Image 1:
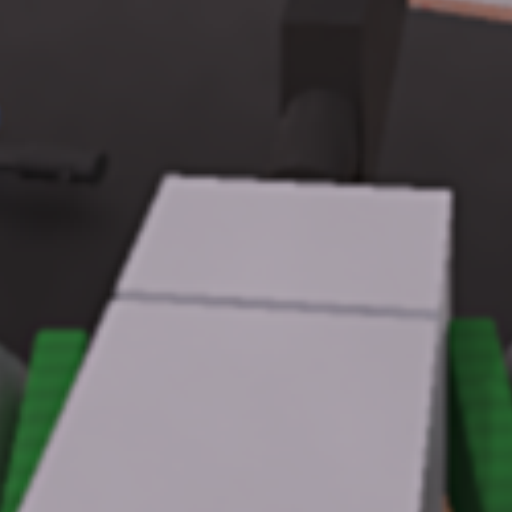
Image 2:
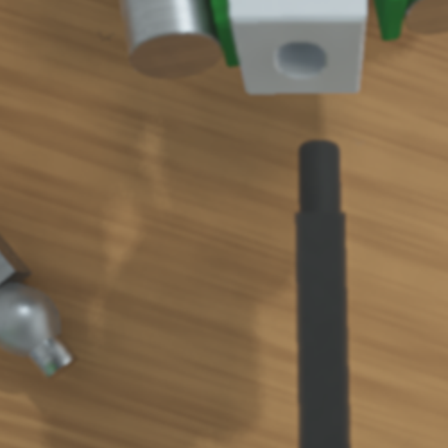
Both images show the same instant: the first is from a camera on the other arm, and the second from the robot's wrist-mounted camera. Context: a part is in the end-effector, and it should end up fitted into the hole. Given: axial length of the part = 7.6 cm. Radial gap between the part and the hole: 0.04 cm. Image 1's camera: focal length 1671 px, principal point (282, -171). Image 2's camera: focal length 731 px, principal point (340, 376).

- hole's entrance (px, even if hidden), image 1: (309, 318)
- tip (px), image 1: (301, 212)
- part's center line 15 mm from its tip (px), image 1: (332, 96)
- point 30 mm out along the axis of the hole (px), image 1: (367, 66)
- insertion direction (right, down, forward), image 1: [-0.14, 0.28, -0.95]
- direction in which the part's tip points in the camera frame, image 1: [-0.14, 0.28, -0.95]
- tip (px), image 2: (319, 151)
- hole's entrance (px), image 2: (300, 60)
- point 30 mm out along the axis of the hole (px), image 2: (305, 327)
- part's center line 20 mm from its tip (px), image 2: (322, 331)
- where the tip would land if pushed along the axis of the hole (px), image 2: (317, 60)
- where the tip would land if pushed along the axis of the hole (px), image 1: (273, 317)

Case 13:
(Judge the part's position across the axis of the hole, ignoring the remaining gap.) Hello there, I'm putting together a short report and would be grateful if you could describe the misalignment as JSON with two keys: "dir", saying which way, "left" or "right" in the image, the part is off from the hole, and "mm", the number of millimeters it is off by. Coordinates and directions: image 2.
{"dir": "right", "mm": 1.8}

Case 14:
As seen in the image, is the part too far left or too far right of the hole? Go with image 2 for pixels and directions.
Too far right
